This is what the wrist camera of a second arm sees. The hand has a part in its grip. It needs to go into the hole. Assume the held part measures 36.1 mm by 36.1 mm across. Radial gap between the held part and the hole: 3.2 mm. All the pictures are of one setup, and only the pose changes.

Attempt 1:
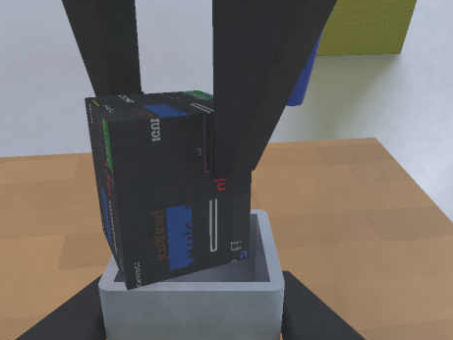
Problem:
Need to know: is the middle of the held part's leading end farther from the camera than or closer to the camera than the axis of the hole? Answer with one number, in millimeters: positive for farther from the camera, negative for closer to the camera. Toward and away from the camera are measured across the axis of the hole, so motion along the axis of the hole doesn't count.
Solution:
-0.4
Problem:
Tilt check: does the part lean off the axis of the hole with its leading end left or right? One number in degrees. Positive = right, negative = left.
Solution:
0
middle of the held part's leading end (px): (171, 243)
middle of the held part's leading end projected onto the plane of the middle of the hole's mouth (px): (171, 244)
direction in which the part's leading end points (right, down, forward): [0.00, 0.92, 0.40]

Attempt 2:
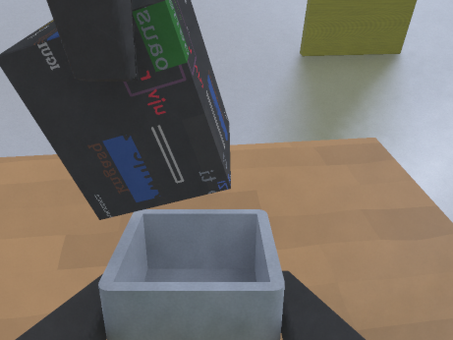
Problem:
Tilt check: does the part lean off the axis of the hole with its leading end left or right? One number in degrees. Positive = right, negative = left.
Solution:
18
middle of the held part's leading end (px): (171, 167)
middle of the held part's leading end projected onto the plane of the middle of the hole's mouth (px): (175, 242)
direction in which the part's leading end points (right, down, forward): [0.29, 0.76, 0.58]

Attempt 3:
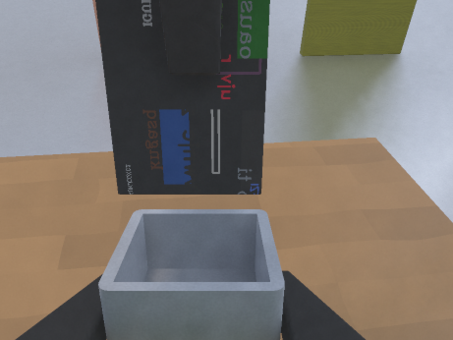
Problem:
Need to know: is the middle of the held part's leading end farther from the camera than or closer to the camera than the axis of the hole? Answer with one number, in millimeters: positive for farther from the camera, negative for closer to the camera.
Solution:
0.0
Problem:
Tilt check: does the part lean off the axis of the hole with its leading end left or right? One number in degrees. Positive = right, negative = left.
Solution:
0
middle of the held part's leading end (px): (194, 170)
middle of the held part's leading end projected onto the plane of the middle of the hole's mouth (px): (196, 242)
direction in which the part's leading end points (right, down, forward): [0.00, 0.92, 0.40]

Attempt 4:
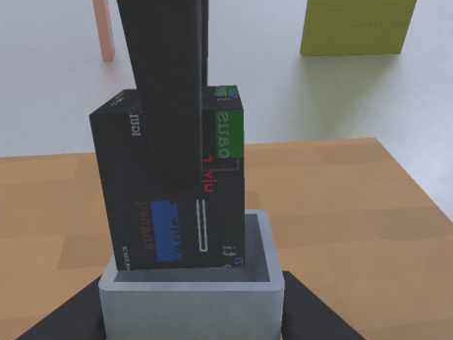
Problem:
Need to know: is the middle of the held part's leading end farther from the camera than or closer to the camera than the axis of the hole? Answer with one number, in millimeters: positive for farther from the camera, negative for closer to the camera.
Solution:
2.2
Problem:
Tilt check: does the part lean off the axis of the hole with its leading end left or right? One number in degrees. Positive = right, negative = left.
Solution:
2
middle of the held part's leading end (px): (186, 236)
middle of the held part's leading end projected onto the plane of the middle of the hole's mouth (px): (186, 239)
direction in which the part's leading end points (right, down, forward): [0.03, 0.91, 0.42]

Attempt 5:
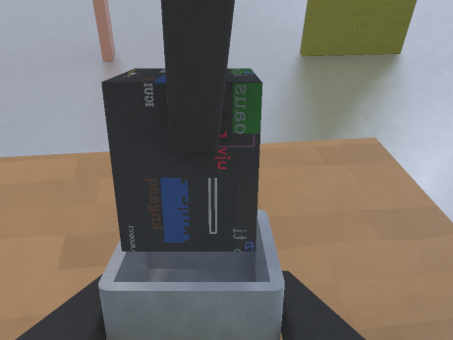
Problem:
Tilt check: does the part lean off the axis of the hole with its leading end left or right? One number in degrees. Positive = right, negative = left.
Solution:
0
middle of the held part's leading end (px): (193, 221)
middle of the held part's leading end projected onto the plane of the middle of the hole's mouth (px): (193, 242)
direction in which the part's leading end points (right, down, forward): [0.00, 0.92, 0.40]

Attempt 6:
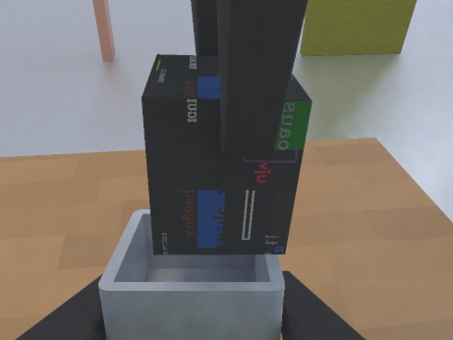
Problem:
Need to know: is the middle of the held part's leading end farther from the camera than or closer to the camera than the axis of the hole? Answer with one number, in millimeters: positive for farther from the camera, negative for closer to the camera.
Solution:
0.5
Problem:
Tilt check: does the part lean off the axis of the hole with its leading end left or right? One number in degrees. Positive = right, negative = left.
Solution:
-2
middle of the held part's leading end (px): (217, 216)
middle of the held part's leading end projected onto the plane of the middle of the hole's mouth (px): (217, 241)
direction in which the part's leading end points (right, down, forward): [-0.04, 0.83, 0.56]

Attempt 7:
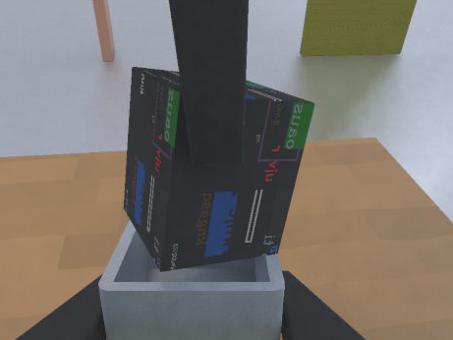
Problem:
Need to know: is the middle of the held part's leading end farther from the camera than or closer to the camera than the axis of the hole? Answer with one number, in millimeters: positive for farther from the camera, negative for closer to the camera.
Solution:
-2.9
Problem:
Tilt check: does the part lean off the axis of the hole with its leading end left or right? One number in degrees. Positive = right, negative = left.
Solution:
-9
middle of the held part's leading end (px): (196, 230)
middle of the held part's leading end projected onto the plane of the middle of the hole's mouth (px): (197, 246)
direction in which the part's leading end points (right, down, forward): [-0.15, 0.91, 0.39]

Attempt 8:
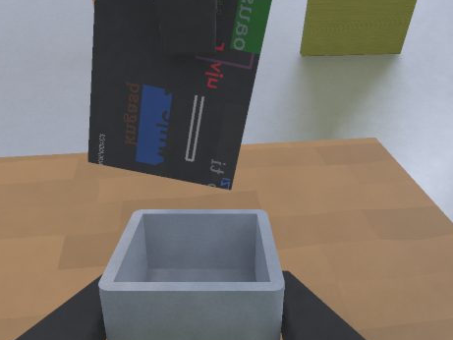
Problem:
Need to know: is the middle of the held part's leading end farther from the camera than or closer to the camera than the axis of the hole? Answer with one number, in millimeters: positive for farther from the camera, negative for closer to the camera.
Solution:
0.9
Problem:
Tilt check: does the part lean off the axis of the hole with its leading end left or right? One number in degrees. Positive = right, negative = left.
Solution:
-10
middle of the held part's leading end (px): (172, 154)
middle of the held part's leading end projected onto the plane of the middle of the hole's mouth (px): (177, 241)
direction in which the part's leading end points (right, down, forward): [-0.18, 0.89, 0.41]
